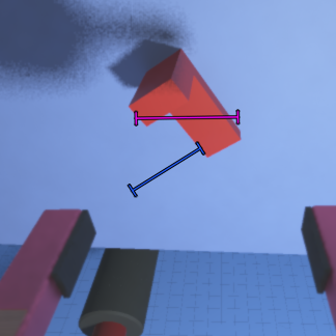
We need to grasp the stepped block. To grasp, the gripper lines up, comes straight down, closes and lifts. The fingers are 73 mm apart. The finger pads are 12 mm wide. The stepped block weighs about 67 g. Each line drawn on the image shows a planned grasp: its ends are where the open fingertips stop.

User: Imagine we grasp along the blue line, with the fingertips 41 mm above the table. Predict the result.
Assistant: The fingers miss it, and close on air.
